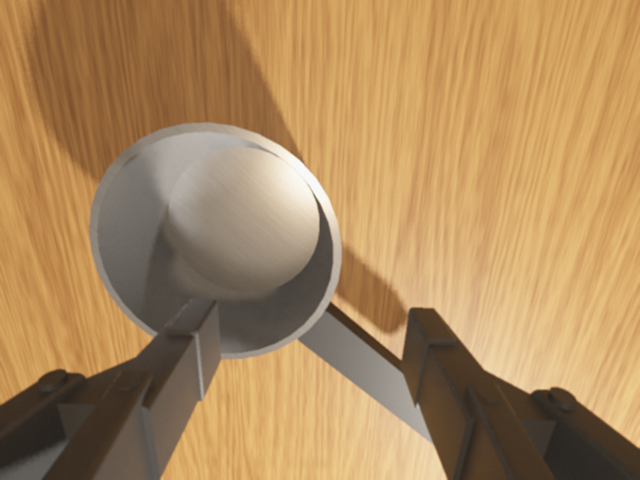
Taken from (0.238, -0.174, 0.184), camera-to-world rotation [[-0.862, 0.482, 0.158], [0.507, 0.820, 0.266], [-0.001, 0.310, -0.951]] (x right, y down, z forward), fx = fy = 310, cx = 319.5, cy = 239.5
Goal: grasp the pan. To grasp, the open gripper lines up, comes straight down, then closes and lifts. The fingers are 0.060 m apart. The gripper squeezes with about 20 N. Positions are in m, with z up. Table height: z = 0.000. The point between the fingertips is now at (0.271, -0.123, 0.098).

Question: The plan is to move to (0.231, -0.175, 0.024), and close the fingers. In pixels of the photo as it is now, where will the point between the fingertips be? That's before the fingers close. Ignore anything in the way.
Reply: (331, 128)

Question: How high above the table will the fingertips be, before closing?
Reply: 0.024 m

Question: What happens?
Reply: A finger hits the pan on the way in.
